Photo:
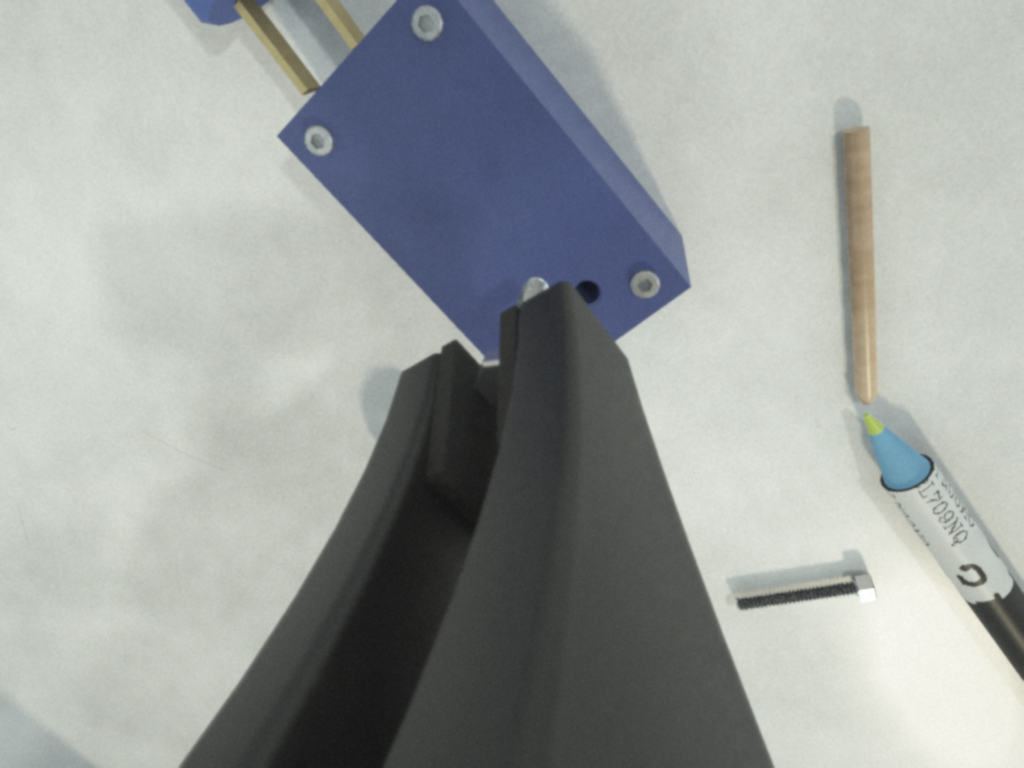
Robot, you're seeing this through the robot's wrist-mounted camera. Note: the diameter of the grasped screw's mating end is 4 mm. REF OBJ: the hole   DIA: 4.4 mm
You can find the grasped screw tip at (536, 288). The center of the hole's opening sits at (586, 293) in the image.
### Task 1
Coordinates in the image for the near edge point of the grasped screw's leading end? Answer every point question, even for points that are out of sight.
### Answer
(539, 277)

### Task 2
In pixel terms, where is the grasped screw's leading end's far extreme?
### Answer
(533, 299)

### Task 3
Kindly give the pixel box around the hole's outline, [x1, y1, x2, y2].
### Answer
[574, 281, 599, 305]

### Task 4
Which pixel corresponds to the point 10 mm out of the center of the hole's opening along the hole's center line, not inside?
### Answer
(582, 315)

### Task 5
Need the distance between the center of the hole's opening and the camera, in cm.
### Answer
12.9 cm

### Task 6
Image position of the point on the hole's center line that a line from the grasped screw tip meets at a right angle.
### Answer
(581, 321)

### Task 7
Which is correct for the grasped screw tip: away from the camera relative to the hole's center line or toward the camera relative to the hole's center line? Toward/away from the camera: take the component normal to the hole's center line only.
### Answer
Toward
